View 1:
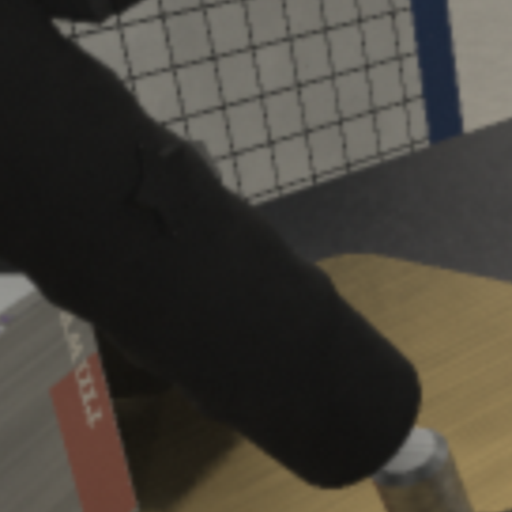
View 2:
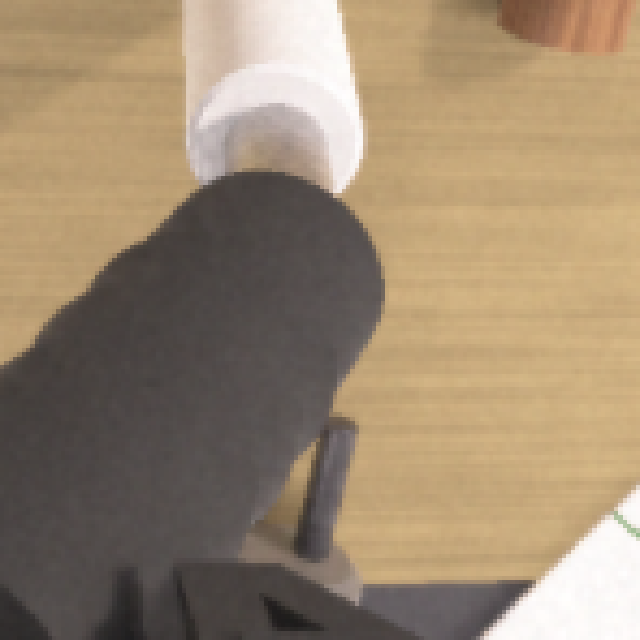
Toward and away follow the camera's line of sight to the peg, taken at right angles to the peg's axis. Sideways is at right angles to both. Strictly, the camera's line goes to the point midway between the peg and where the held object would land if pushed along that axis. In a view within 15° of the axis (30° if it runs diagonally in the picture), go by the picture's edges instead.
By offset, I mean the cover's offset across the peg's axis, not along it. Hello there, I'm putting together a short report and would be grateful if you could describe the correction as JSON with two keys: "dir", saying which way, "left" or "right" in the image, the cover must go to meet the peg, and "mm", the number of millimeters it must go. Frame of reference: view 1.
{"dir": "right", "mm": 3}
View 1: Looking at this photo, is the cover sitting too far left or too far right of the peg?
It's sitting too far left.
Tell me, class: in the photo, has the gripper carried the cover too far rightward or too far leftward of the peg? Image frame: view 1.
It has carried it too far leftward.
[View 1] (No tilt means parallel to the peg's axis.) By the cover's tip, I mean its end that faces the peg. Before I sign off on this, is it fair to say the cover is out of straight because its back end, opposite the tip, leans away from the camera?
No
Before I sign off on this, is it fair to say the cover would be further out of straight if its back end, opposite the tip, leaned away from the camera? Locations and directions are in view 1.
No
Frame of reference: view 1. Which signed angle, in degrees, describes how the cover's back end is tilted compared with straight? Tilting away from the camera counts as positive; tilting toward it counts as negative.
-8°
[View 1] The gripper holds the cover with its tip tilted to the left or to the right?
The tip is tilted to the right.
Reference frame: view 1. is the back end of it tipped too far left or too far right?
left
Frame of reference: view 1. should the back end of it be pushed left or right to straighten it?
right
